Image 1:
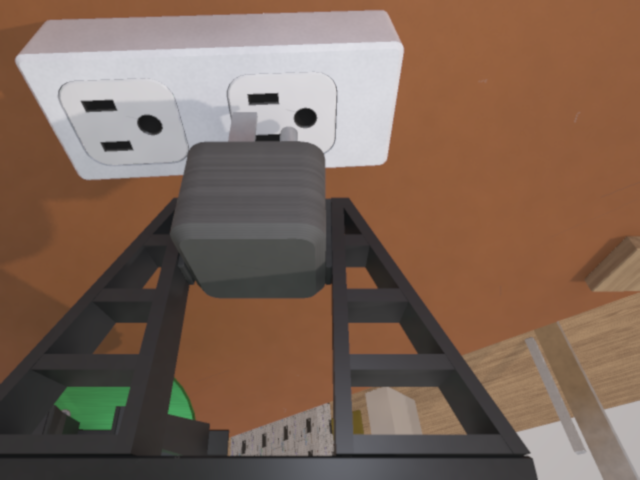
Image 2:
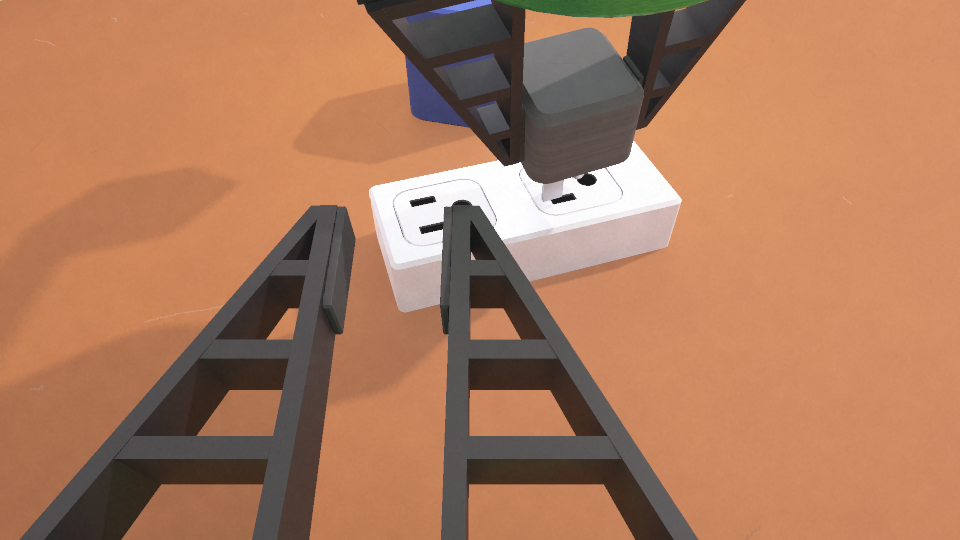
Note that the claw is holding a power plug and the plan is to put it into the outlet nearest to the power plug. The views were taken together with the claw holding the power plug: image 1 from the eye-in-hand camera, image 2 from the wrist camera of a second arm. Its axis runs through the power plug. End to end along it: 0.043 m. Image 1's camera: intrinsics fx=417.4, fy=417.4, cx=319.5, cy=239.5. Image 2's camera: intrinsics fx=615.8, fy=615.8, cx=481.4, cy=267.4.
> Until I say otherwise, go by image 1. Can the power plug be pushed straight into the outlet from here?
No. Swing the power plug's rear end 4° to the right and 9° nearer to the camera, pivoting on its tip. Move the power plug 5 mm to the right and 2 mm nearer to the camera. Then push it straight in.
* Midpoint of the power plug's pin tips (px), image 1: (267, 131)
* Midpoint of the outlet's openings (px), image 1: (284, 119)
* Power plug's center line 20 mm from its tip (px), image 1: (262, 189)
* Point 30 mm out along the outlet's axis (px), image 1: (287, 192)
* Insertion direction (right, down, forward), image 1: [-0.08, -0.75, 0.65]
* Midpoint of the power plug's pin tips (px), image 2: (559, 179)
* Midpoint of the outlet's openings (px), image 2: (570, 183)
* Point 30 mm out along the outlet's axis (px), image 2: (580, 102)
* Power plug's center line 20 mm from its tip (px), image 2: (563, 133)
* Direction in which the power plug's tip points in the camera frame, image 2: [0.04, 0.54, 0.84]
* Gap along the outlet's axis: 4 mm
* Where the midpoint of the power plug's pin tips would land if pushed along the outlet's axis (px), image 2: (558, 188)
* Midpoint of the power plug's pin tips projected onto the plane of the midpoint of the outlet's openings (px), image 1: (267, 123)
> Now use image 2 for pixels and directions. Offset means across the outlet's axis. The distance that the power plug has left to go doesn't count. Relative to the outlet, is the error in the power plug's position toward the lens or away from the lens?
Toward the lens
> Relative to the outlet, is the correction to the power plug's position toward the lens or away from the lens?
Away from the lens
